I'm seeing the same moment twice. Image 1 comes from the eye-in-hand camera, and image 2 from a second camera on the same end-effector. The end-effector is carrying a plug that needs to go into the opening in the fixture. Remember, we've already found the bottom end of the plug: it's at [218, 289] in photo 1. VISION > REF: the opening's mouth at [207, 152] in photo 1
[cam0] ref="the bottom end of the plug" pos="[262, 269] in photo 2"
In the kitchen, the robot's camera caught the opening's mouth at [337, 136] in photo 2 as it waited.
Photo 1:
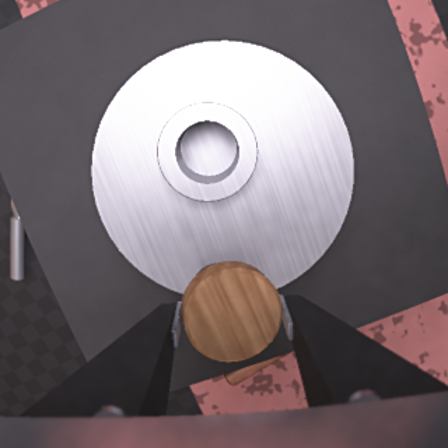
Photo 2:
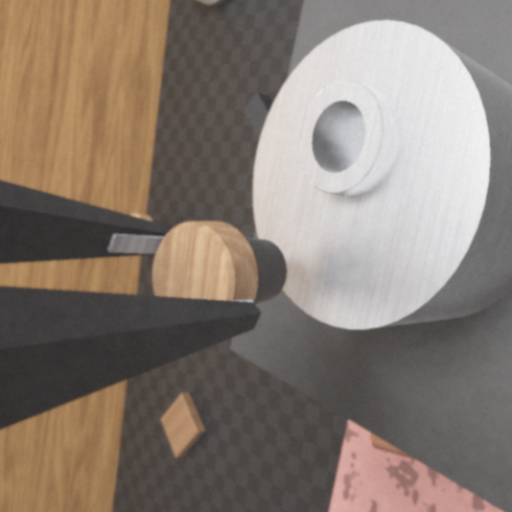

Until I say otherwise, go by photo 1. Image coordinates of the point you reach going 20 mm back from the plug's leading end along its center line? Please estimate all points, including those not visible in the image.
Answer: [231, 312]
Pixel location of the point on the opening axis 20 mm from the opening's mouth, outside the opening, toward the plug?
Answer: [205, 157]
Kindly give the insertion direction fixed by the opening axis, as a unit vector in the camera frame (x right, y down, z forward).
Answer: [0.04, -0.26, 0.96]
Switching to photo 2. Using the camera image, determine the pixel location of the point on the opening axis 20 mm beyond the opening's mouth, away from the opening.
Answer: [277, 118]
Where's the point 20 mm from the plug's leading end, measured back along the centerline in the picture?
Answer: [204, 276]
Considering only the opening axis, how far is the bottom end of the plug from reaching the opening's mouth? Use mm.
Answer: 5 mm
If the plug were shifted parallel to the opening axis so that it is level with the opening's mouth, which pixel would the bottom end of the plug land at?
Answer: [278, 269]
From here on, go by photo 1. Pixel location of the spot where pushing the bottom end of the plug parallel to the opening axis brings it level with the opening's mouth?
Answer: [218, 283]
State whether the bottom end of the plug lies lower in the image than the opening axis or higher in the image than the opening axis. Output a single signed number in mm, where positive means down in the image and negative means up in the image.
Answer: +41
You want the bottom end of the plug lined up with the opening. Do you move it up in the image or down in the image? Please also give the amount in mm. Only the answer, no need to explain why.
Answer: Up, 41 mm
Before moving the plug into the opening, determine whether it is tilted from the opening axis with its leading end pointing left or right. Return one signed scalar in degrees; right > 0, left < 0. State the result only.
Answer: -10
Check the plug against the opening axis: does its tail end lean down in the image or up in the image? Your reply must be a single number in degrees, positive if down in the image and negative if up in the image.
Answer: -1
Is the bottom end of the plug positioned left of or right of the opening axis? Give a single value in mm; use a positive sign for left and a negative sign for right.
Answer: -4
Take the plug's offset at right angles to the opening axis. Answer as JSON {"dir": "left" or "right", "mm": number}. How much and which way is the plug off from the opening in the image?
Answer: {"dir": "right", "mm": 4}
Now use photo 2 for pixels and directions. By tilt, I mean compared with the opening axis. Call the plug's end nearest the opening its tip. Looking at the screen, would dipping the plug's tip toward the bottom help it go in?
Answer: Yes
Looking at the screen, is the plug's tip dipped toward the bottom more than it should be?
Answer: No
